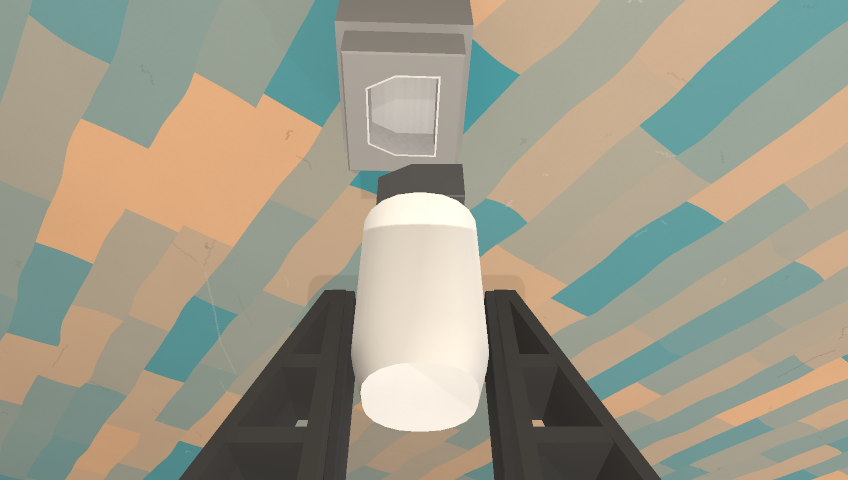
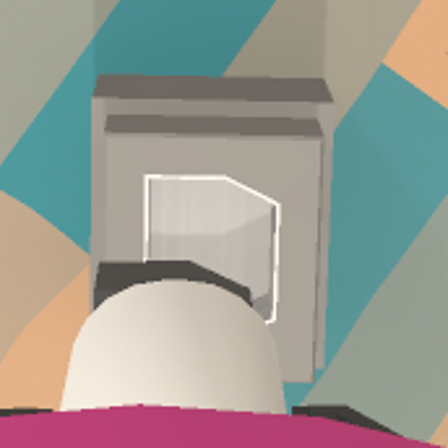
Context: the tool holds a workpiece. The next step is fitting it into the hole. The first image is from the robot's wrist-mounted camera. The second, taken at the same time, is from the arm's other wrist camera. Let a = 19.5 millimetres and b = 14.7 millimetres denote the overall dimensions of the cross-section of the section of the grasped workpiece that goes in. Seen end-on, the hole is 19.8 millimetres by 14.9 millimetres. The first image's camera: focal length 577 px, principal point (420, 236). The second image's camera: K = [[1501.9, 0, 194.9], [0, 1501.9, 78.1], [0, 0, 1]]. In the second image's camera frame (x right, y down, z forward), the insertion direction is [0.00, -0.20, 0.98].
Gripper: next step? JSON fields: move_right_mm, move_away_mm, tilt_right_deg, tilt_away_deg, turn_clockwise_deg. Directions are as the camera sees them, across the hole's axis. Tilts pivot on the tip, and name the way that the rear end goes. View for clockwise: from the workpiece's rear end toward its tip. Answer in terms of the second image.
{"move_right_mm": 3.9, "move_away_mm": 0.1, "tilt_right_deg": 0, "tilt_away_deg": 0, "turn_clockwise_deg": 2}
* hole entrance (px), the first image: (402, 117)
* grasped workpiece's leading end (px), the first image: (420, 205)
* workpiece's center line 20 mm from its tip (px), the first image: (420, 287)
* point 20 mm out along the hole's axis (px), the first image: (400, 174)
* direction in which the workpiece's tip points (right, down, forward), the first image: [0.00, -0.70, 0.72]
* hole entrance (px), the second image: (211, 260)
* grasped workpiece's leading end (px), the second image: (175, 354)
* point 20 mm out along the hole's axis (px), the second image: (213, 321)
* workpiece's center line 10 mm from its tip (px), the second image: (175, 395)
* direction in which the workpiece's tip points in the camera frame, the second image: [0.00, -0.20, 0.98]
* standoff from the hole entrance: 29.3 mm
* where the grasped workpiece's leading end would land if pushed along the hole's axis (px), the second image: (178, 260)
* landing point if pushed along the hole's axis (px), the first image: (420, 118)
